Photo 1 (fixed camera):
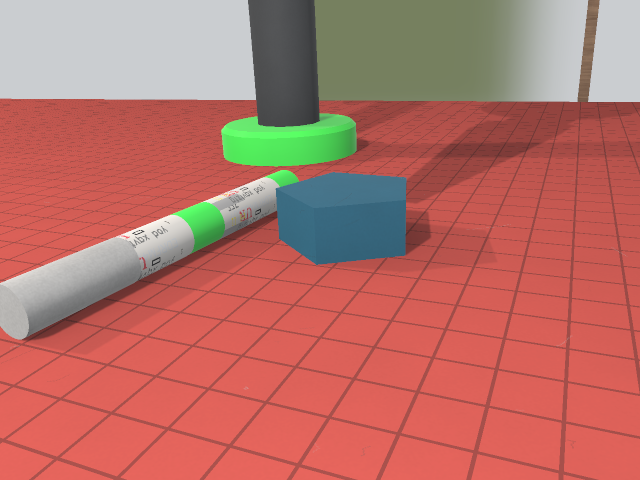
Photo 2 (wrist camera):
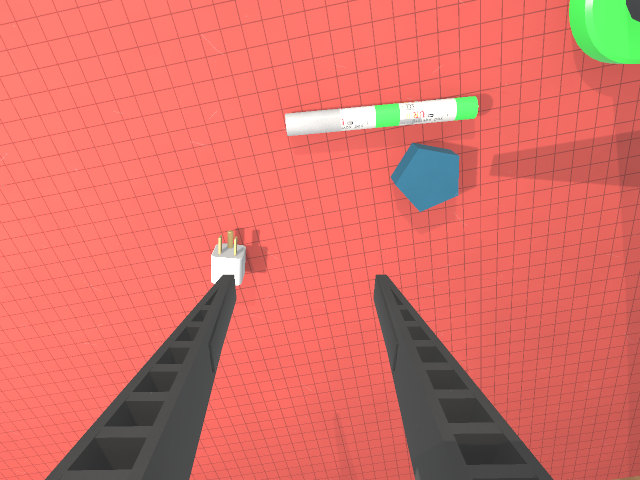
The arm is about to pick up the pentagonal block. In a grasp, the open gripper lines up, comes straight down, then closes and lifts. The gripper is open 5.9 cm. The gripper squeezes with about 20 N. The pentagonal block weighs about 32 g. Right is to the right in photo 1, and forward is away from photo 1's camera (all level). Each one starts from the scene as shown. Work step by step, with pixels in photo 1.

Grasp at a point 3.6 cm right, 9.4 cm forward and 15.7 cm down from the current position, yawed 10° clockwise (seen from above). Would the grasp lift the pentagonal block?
Open fingertips: (248, 224) and (354, 190)
Their height above the table: 1.0 cm
Way in: clear.
The fingers overlap it by 1.0 cm from their tips.
Width at the pads: 3.5 cm
Once gripped, the pads press on it about 20° from head-on.
Weight: about 32 g
Center of mass: (347, 214), 2.0 cm horizontally from the middle of where it's gripped
The pads can hold that.
Answer: Yes

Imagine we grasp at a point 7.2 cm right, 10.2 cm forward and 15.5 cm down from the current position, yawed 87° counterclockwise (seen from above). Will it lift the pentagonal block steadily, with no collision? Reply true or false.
Open fingertips: (335, 184) and (458, 203)
Their height above the table: 1.1 cm
Way in: clear.
The fingers overlap it by 0.9 cm from their tips.
They only catch its edge, so the first finger pushes it aside.
Answer: false

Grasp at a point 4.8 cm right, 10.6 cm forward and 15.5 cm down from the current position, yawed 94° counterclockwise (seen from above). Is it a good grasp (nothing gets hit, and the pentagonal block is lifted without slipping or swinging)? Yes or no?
Open fingertips: (276, 185) and (398, 199)
Their height above the table: 1.2 cm
Way in: a finger hits the pentagonal block at (392, 183).
Answer: No

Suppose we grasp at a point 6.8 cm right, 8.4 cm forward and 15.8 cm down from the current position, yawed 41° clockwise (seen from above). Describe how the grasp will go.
Open fingertips: (313, 221) and (458, 205)
Their height above the table: 0.9 cm
Way in: a finger hits the pentagonal block at (315, 197).
Answer: A finger hits the pentagonal block on the way in.

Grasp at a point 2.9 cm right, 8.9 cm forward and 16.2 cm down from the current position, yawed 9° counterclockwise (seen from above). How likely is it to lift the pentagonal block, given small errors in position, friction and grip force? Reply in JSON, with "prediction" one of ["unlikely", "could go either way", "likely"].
Open fingertips: (247, 248) and (320, 203)
Their height above the table: 0.4 cm
Way in: clear.
The fingers overlap it by 1.6 cm from their tips.
They only catch its edge, so the first finger pushes it aside.
Answer: {"prediction": "unlikely"}

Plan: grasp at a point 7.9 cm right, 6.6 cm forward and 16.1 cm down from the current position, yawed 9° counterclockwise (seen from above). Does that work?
Open fingertips: (395, 266) and (443, 212)
Their height above the table: 0.5 cm
Way in: clear.
The fingers overlap it by 1.5 cm from their tips.
They meet a corner or a slope.
That's too steep for friction to hold.
Answer: No.

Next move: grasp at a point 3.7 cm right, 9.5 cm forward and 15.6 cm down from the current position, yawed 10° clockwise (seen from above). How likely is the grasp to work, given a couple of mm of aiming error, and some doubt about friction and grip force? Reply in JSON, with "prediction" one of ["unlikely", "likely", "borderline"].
Open fingertips: (250, 221) and (356, 187)
Their height above the table: 1.1 cm
Way in: clear.
The fingers overlap it by 1.0 cm from their tips.
Width at the pads: 3.5 cm
Once gripped, the pads press on it about 20° from head-on.
Weight: about 32 g
Center of mass: (347, 214), 2.0 cm horizontally from the middle of where it's gripped
The pads can hold that.
Answer: {"prediction": "likely"}

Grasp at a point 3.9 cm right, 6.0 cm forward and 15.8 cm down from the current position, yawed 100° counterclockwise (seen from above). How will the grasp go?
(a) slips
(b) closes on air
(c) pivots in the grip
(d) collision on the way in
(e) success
Open fingertips: (239, 229) and (392, 248)
Their height above the table: 0.8 cm
Way in: clear.
The fingers overlap it by 1.2 cm from their tips.
They meet a corner or a slope.
That's too steep for friction to hold.
Answer: a
